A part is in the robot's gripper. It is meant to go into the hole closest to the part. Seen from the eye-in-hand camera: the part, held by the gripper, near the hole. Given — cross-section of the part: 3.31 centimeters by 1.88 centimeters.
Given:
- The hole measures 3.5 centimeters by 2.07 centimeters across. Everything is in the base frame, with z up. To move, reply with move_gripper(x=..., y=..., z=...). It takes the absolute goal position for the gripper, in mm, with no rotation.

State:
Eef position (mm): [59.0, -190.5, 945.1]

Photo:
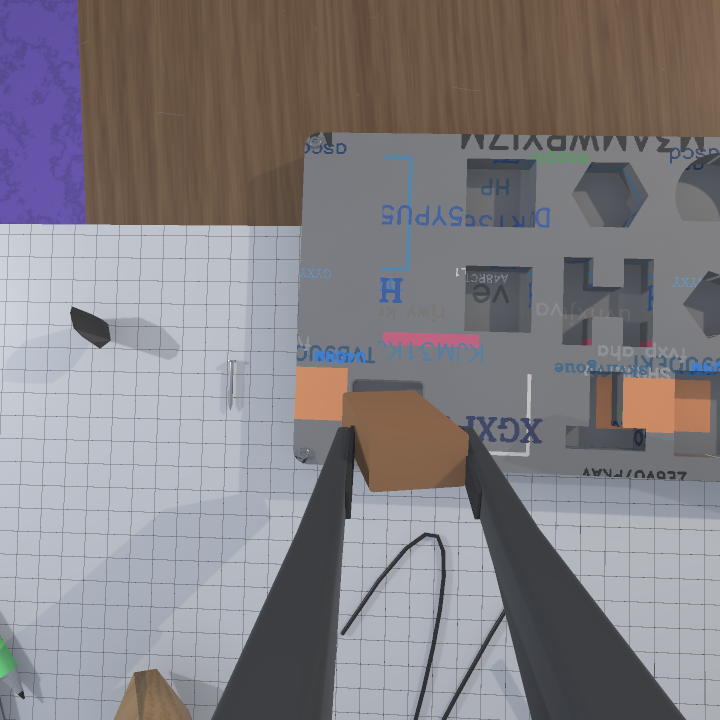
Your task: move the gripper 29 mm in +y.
move_gripper(x=59.0, y=-161.5, z=945.1)
